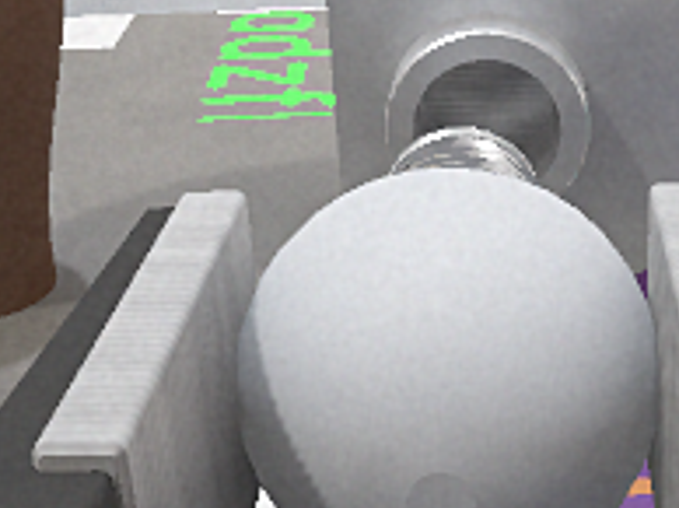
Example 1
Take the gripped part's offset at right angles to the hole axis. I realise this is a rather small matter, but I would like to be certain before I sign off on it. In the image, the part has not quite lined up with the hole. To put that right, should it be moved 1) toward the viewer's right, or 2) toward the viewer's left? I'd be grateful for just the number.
1
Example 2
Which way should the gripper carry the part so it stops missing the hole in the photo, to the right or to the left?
It should carry it to the right.
